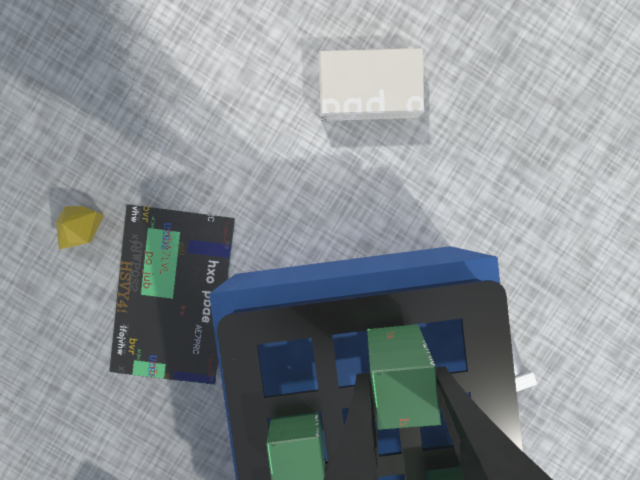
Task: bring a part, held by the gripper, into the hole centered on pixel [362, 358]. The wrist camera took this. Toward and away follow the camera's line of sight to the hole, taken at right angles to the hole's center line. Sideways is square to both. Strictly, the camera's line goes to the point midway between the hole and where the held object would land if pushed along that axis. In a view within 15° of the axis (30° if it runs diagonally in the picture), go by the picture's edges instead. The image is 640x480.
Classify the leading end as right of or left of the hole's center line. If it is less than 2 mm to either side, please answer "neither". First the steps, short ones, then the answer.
Leading end at (395, 350), hole at (362, 358)
Gap along the axis ≈ 5.0 mm
Pushed straight in, it lands at (392, 345)
Its miss has a component of 31.9 px right
Scale that way ≈ 2.93 px/mm
Offset = 31.9 / 2.93 = 10.9 mm
=> right
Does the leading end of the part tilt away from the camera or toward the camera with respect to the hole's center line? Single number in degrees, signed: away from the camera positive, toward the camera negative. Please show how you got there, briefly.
Leading end at (395, 350)
30 mm back along its center line: (404, 394)
If it were straight, that would be at (416, 384)
The difference has a component of 4.0 px away from the camera
At about 3.71 px/mm, that's 4.0 / 3.71 = 1.1 mm
Its back end leans asin(1.1 / 30) = 2° that way, so its leading end points toward the camera
=> -2
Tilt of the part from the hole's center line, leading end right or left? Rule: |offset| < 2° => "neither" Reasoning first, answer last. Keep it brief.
Leading end at (395, 350)
30 mm back along its center line: (404, 394)
If it were straight, that would be at (416, 384)
The difference has a component of 14.0 px left
At about 3.81 px/mm, that's 14.0 / 3.81 = 3.7 mm
Its back end leans asin(3.7 / 30) = 7° that way, so its leading end points right
=> right
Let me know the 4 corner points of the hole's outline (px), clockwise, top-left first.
(332, 335), (386, 327), (393, 381), (339, 388)
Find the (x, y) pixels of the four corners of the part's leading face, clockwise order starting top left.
(368, 329), (416, 325), (421, 370), (374, 374)
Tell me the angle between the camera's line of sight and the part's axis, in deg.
22
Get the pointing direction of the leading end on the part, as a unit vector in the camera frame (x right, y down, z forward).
[0.09, -0.14, 0.99]
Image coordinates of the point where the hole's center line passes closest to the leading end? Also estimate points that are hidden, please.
(364, 363)
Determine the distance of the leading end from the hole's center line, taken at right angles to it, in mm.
10.9
